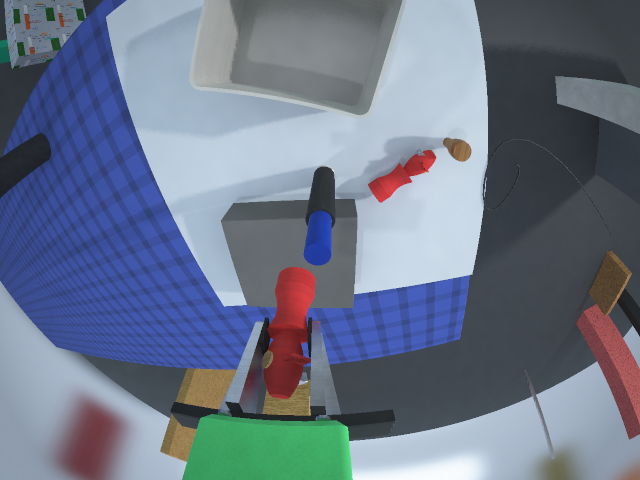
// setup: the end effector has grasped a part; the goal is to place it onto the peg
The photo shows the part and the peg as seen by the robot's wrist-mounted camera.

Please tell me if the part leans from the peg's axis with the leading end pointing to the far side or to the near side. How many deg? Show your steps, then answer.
If it were straight, the part would be seen about 44° from end-on
It's seen about 51° from end-on
Its rear end leans 51 - 44 = 7° to the far side, so its leading end points to the near side
So: 7 degrees to the near side
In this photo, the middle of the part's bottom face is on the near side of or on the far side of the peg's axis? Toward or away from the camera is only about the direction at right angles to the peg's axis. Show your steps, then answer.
Leading end at x=296, y=279, peg at x=317, y=254
Gap along the axis ≈ 1.5 mm
Pushed straight on, it lands at x=297, y=277
Its miss has a component of 25.0 px to the far side
Scale that way ≈ 1.27 px/mm
Offset = 25.0 / 1.27 = 19.7 mm
So: Far side
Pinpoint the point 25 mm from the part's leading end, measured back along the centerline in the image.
x=291, y=313
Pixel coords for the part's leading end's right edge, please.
x=315, y=281
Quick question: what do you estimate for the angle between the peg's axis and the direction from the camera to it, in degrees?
38
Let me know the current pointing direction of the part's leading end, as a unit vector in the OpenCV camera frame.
[0.06, -0.67, 0.74]
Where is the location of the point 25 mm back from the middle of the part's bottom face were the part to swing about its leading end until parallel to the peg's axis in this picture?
x=291, y=310
